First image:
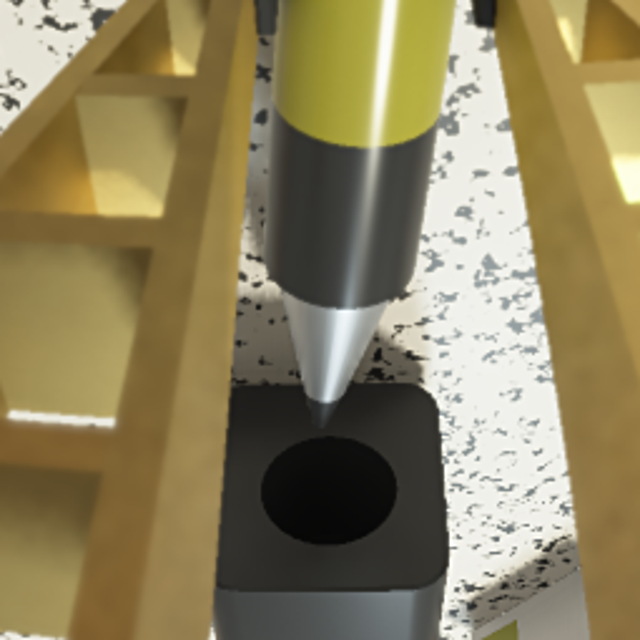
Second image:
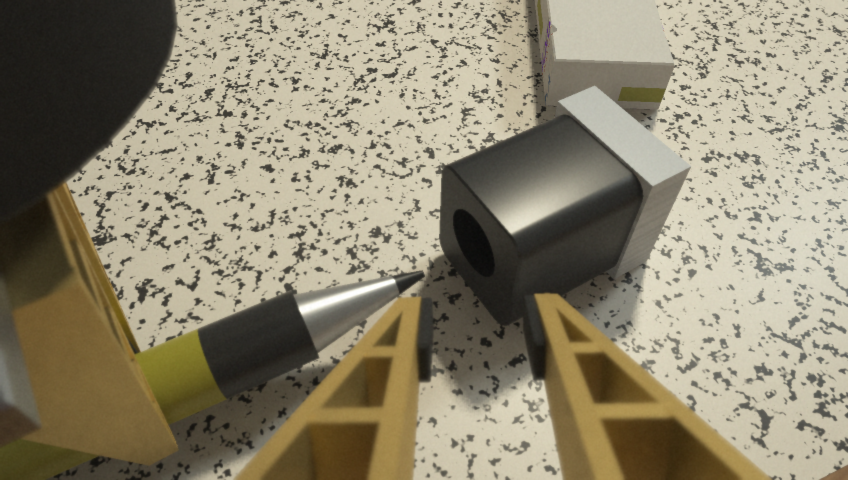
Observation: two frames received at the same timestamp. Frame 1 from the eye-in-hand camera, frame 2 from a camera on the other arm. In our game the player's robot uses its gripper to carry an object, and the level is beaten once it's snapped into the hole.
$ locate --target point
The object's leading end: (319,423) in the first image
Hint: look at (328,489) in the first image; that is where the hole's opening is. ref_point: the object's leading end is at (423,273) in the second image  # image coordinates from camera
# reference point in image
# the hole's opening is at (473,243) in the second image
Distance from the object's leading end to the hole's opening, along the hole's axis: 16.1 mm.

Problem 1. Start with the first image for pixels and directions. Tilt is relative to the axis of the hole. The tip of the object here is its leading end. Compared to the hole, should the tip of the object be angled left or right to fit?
Right.

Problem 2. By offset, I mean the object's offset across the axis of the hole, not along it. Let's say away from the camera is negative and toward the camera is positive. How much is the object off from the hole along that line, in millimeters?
-1.2 mm

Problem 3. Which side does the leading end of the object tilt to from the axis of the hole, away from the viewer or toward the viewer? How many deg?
3 degrees toward

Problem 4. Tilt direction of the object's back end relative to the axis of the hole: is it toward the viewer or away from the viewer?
Away
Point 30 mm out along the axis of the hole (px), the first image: (324,370)
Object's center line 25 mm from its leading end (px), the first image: (334,301)
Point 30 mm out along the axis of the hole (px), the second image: (374,291)
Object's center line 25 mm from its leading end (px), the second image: (334,311)
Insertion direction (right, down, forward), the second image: [0.85, -0.41, 0.33]
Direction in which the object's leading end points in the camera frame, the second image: [0.90, -0.38, 0.23]
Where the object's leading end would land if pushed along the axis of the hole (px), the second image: (474,248)
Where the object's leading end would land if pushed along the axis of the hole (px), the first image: (322,483)
